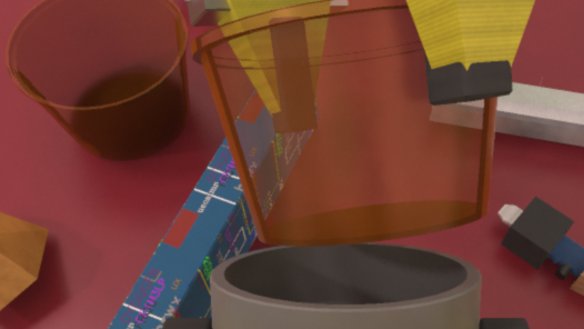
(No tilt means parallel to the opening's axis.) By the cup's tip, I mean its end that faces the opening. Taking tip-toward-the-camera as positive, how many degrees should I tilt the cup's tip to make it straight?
-2 degrees

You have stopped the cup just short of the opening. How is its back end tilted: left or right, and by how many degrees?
Left, 7°

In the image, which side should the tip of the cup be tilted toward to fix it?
Left

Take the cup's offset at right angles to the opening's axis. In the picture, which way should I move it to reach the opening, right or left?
left

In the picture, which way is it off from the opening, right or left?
right
